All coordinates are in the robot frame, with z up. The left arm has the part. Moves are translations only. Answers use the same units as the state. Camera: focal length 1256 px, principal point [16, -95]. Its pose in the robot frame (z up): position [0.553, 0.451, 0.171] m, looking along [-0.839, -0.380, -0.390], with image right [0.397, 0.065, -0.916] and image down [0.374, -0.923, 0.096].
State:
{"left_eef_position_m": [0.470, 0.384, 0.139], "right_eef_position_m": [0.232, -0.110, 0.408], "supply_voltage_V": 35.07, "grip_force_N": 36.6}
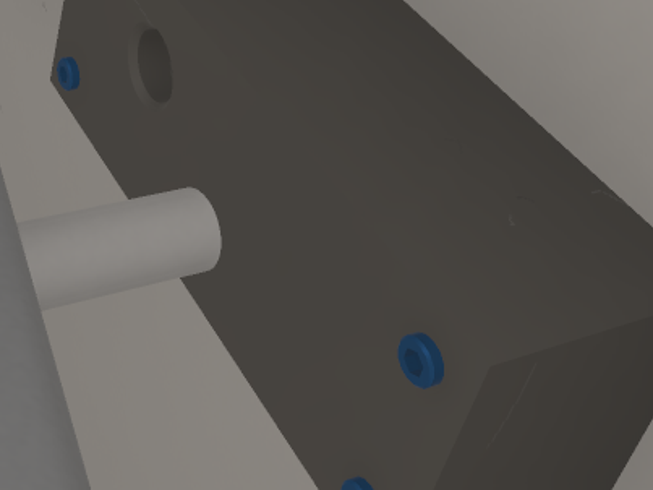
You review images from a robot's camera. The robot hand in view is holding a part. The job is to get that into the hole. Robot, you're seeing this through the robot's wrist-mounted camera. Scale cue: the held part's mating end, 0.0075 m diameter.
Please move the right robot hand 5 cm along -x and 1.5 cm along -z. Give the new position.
[0.182, -0.110, 0.393]

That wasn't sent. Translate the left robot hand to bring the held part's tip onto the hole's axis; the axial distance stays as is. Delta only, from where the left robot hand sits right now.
[-0.030, -0.002, 0.000]
